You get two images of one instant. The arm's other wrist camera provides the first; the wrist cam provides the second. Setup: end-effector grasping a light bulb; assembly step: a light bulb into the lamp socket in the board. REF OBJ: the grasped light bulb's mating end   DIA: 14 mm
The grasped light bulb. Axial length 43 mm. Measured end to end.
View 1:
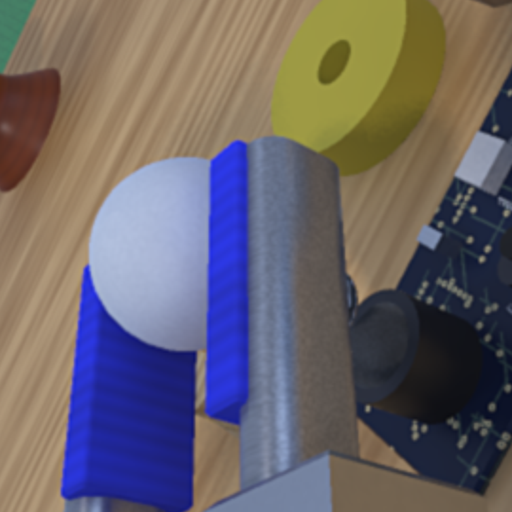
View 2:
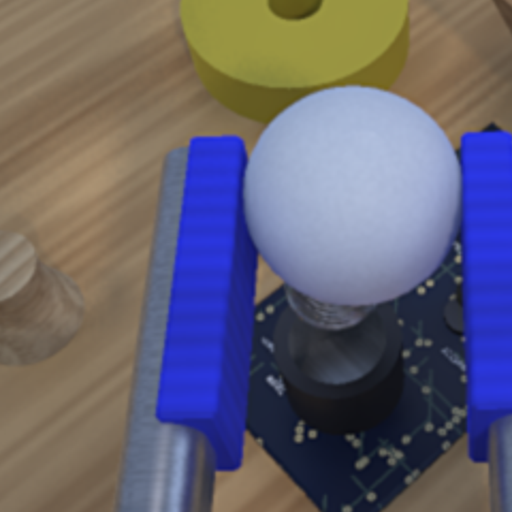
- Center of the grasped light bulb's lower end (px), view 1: (324,308)
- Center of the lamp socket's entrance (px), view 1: (376,345)
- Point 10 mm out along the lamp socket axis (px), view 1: (329,327)
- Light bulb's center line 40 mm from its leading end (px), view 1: (130,231)
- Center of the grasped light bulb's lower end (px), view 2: (332,285)
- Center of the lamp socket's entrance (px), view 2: (337,338)
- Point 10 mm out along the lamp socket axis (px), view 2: (331,307)
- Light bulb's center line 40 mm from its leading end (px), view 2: (364,157)
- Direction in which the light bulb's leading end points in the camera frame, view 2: [-0.22, 0.41, 0.88]
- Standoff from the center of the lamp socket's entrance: 11.0 mm
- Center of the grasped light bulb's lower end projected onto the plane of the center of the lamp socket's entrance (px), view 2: (338,320)
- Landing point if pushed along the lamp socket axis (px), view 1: (375,328)
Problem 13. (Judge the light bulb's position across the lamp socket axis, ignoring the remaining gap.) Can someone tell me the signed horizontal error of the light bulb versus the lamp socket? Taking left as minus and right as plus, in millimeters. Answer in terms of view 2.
+0.7 mm
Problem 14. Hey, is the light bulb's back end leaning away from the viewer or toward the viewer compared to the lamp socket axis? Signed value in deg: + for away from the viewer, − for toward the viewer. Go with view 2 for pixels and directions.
-10
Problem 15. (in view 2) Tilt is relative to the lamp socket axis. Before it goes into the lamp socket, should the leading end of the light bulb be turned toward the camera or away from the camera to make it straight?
toward
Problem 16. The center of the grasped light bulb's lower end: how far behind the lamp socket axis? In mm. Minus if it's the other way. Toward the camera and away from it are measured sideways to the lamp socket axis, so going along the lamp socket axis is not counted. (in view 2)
3.0
